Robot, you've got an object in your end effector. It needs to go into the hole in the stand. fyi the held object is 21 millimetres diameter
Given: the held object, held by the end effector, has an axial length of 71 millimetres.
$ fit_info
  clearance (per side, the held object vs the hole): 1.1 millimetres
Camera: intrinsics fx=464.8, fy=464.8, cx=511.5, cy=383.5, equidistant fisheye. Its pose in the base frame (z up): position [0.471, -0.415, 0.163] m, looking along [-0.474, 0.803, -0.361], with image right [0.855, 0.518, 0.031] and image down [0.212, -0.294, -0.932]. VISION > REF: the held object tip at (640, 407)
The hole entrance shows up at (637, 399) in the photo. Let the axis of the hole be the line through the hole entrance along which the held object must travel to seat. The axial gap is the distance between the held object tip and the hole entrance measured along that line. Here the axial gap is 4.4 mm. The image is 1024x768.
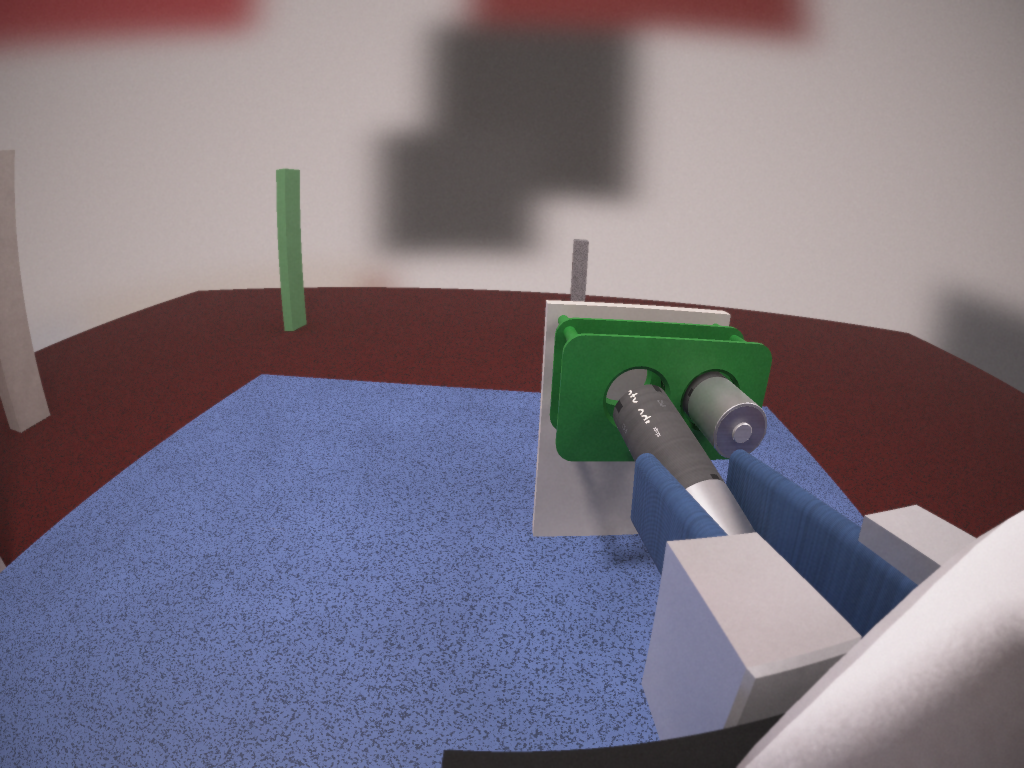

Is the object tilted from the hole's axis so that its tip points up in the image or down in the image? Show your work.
Tip at (640, 407)
30 mm back along its center line: (675, 467)
If it were straight, that would be at (666, 448)
The difference has a component of 21.7 px down in the image
At about 2.87 px/mm, that's 21.7 / 2.87 = 7.6 mm
Its back end leans asin(7.6 / 30) = 15° that way, so its tip points up in the image
Answer: up

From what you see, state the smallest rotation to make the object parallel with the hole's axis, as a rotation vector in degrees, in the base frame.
[-12, -8, -10]

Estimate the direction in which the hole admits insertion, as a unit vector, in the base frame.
[-0.53, 0.85, 0.00]

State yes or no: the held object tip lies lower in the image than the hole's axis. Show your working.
Tip at (640, 407), hole at (637, 399)
Gap along the axis ≈ 4.4 mm
Pushed straight in, it lands at (636, 402)
Its miss has a component of 3.0 px down in the image
Scale that way ≈ 2.54 px/mm
Offset = 3.0 / 2.54 = 1.2 mm
Answer: yes

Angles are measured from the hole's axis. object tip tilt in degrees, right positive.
-9

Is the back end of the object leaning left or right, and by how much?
Right, 9°

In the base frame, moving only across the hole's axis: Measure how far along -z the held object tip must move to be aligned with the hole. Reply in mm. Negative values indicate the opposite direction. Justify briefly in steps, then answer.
Move right ≈ 0.0 mm, along [0.85, 0.53, 0.03]
Move down in the image ≈ -1.2 mm, along [0.03, 0.02, -1.00]
z: 0.0 × 0.03 + -1.2 × -1.0 = 1.2 mm
Answer: -1.2

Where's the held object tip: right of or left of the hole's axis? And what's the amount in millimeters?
0.0 mm

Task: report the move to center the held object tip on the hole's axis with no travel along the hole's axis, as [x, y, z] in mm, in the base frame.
[0.0, 0.0, 1.2]

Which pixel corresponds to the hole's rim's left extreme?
(606, 400)

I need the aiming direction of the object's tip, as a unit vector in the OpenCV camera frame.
[-0.17, -0.58, 0.80]

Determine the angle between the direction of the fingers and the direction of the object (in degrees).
29°

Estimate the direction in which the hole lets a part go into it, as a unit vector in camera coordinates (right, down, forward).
[-0.02, -0.36, 0.93]
